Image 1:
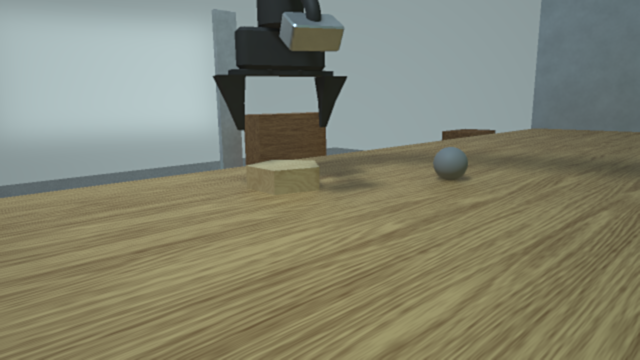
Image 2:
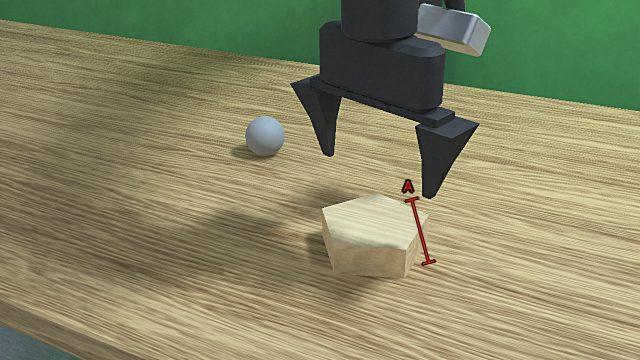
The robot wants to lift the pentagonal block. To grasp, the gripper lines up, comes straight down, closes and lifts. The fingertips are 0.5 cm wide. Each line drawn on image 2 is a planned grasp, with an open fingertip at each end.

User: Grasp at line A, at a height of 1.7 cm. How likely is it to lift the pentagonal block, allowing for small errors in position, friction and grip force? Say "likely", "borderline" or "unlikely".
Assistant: unlikely
